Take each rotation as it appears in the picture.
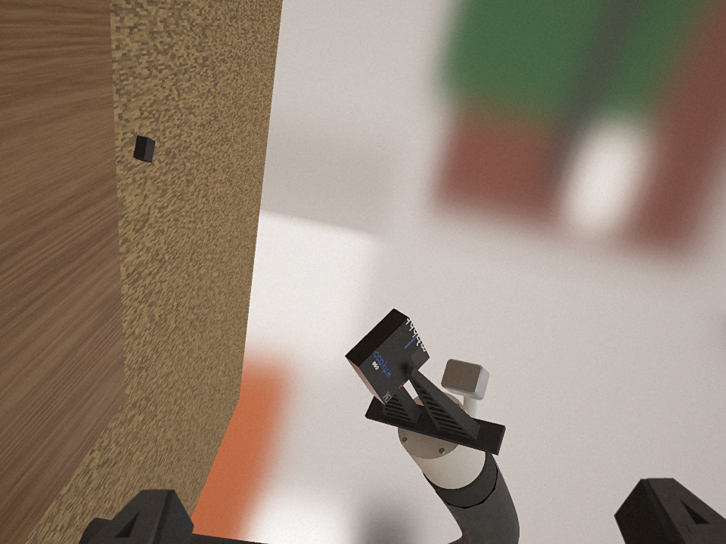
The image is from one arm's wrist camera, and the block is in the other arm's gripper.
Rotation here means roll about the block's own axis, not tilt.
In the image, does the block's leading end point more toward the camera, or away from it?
toward
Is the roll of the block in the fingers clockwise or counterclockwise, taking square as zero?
clockwise
